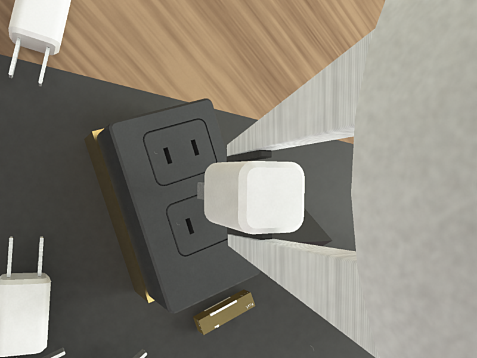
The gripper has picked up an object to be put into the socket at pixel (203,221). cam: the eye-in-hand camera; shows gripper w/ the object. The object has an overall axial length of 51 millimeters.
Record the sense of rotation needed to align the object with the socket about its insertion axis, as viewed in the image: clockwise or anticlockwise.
anticlockwise
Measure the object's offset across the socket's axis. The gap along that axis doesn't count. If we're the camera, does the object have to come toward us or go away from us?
away from us
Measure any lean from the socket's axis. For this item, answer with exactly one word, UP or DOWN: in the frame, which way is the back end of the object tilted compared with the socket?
DOWN
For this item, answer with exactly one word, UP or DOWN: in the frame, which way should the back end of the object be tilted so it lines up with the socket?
UP
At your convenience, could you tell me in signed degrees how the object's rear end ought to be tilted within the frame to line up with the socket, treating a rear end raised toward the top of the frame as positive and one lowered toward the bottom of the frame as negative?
+3.3°
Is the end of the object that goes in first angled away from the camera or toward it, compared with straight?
away
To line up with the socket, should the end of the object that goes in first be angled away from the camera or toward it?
toward
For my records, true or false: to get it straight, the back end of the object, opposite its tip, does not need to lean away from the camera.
False
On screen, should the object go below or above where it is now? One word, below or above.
below
